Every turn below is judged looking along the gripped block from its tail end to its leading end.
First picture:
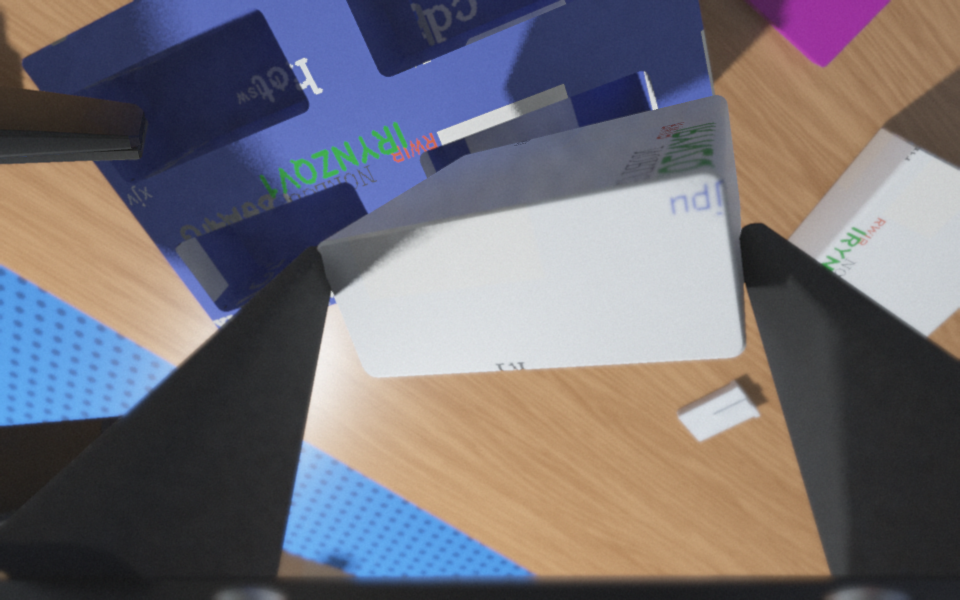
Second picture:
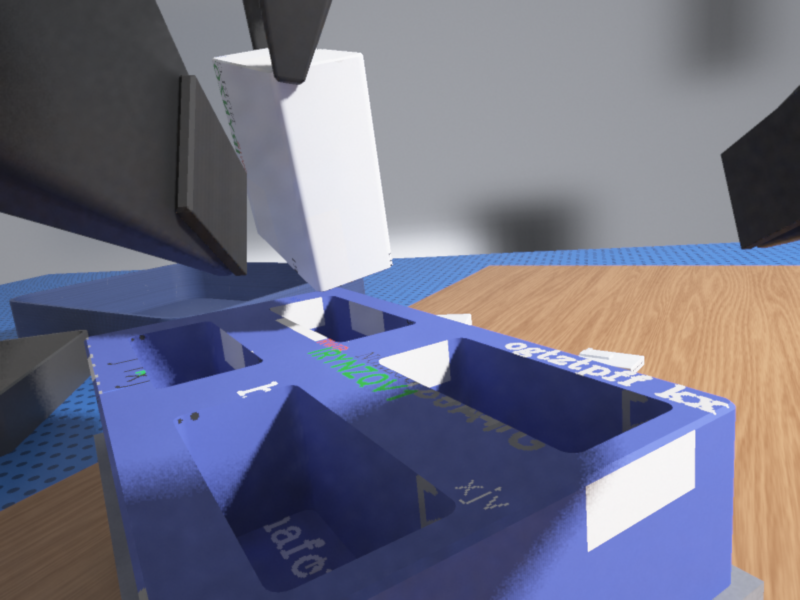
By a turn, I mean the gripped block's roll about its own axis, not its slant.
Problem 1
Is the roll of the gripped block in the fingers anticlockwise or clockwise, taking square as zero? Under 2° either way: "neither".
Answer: Anticlockwise
